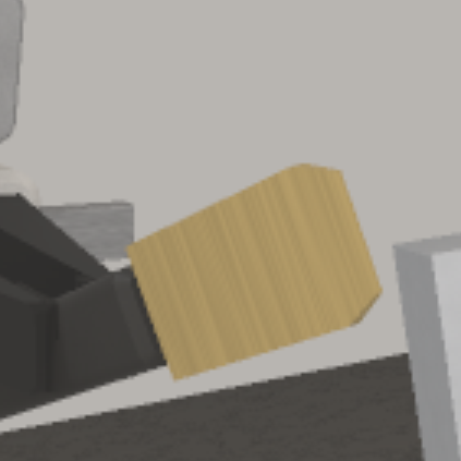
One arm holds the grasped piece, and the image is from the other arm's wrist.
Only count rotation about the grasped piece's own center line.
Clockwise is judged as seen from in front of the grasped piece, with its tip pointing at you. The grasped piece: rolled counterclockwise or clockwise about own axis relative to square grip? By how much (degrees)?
counterclockwise, 8°

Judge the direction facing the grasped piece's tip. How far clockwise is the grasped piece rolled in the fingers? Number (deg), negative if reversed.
-8

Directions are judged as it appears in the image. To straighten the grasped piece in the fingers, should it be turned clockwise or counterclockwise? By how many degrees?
clockwise, 8°

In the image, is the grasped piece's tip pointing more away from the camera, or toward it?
toward
